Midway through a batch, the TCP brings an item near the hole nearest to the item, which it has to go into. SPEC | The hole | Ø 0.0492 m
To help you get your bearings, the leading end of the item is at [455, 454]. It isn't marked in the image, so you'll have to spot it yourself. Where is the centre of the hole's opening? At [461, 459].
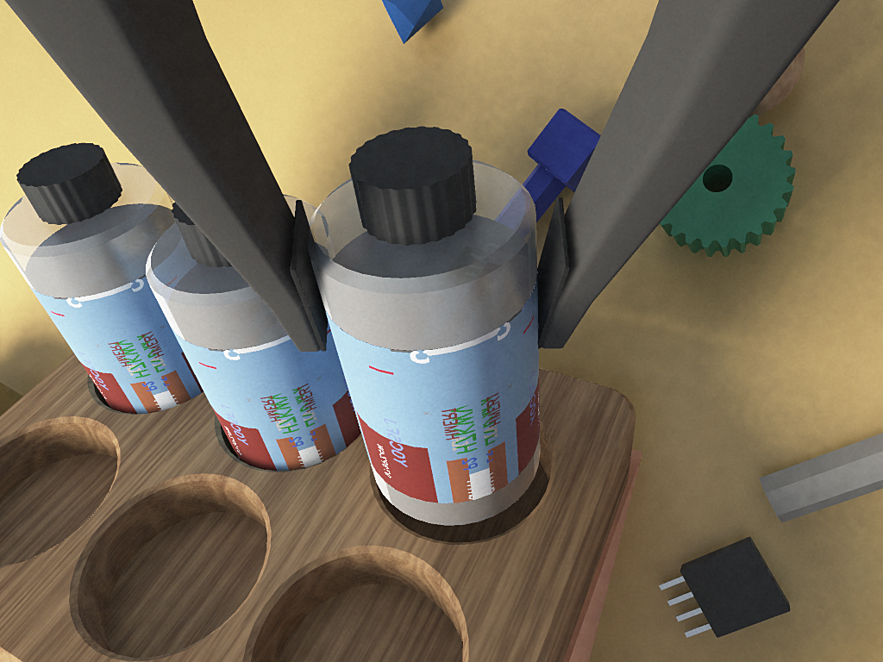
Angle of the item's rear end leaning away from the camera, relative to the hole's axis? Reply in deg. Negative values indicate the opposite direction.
0
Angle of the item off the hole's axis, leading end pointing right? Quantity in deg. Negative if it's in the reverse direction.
0
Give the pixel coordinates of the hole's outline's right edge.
[549, 445]
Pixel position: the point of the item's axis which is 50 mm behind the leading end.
[435, 322]
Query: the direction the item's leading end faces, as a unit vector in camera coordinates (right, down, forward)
[0.11, 0.73, 0.68]
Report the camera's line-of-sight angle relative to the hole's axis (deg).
36 deg
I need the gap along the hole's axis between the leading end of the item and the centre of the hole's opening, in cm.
0.2 cm
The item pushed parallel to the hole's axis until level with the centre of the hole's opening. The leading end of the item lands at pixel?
[456, 459]
